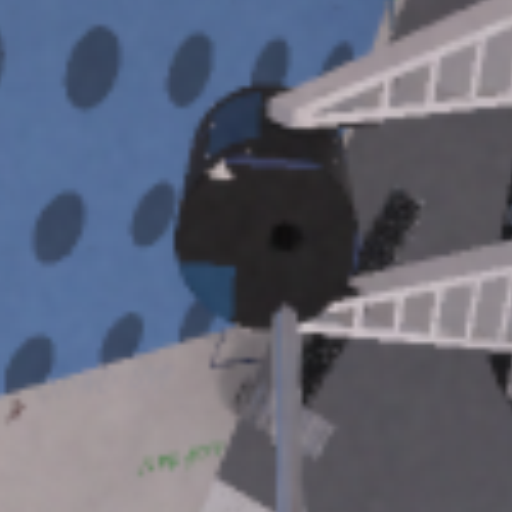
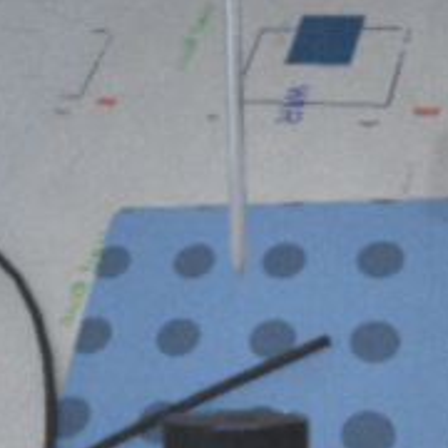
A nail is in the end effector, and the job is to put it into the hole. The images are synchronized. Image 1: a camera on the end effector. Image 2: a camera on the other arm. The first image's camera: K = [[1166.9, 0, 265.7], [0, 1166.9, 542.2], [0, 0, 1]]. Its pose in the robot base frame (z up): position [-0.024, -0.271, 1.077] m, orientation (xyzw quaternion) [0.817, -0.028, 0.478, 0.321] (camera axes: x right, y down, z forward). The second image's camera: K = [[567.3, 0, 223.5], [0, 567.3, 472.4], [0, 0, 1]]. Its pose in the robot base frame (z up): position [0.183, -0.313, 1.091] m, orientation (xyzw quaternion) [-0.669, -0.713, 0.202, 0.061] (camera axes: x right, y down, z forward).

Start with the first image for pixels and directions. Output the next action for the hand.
It's lined up and straight, so push it straight in.
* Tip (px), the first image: [285, 304]
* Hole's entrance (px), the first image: [284, 239]
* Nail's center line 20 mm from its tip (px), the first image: [287, 370]
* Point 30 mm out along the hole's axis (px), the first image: [287, 318]
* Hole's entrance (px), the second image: [241, 418]
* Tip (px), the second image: [239, 281]
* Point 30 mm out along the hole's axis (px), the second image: [239, 253]
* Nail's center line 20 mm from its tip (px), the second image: [236, 162]
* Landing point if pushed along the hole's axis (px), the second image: [241, 418]
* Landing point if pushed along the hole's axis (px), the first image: [284, 239]
